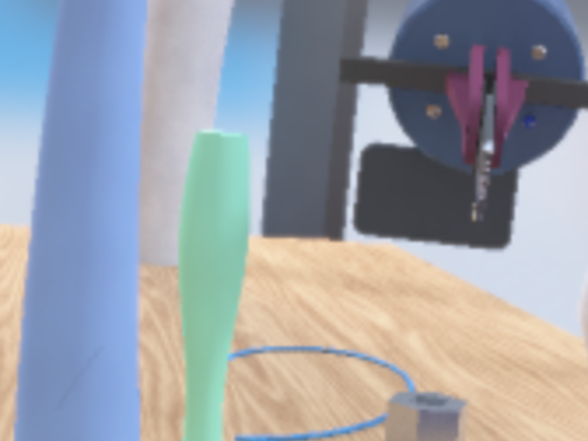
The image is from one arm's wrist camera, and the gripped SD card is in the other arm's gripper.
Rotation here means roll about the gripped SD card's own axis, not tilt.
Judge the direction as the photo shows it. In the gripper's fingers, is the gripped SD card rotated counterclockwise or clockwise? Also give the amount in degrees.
clockwise, 1.0 degrees

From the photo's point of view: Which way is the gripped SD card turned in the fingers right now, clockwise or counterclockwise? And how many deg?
clockwise, 1.0 degrees

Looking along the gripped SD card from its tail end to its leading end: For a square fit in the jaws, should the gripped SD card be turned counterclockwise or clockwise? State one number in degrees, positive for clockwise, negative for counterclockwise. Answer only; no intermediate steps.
1.0
